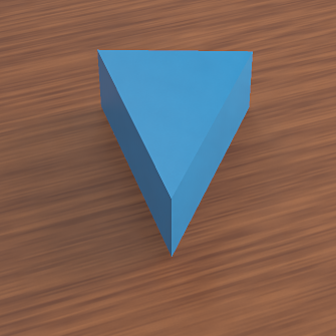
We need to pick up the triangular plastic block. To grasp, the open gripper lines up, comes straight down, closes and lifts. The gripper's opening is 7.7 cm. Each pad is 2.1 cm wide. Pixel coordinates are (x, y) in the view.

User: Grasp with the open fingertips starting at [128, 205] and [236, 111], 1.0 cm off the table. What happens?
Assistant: A finger hits the triangular plastic block on the way in.
